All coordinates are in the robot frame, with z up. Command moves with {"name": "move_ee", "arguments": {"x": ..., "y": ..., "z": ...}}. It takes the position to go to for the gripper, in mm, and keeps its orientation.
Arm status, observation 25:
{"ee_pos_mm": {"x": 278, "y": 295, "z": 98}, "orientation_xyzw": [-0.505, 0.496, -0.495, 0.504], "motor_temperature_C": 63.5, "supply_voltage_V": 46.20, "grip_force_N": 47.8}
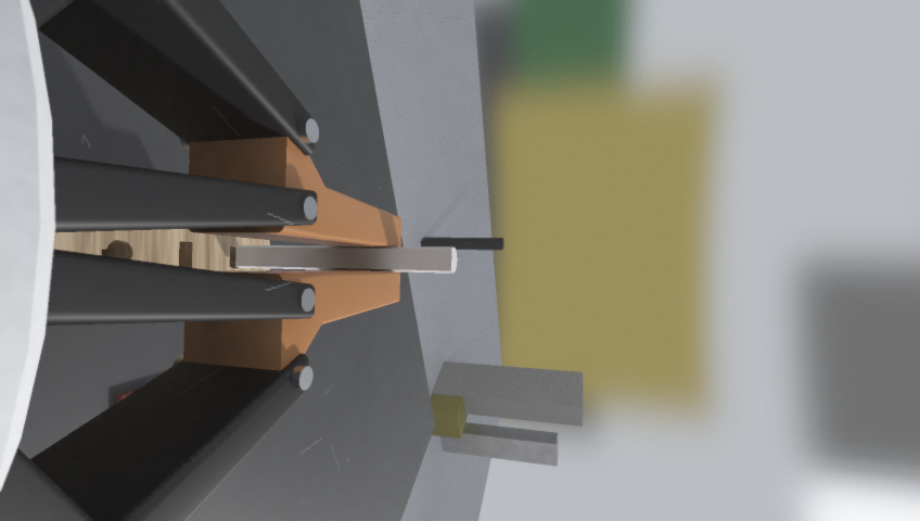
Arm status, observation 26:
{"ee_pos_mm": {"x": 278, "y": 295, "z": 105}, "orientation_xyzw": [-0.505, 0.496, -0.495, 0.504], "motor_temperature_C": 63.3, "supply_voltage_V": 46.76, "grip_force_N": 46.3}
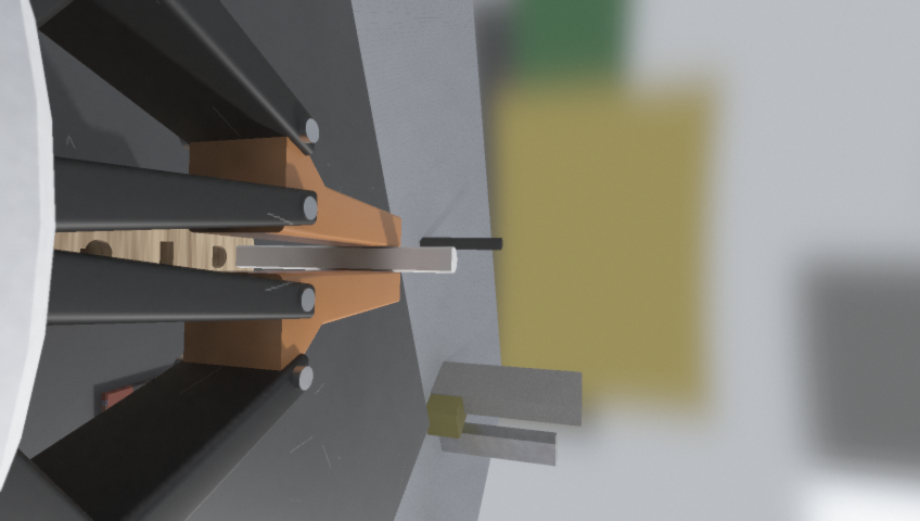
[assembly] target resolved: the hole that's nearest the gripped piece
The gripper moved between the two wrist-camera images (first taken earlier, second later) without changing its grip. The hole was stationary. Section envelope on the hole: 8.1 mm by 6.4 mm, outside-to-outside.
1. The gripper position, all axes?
{"x": 278, "y": 295, "z": 105}

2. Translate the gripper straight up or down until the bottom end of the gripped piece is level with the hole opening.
{"name": "move_ee", "arguments": {"x": 278, "y": 295, "z": 96}}
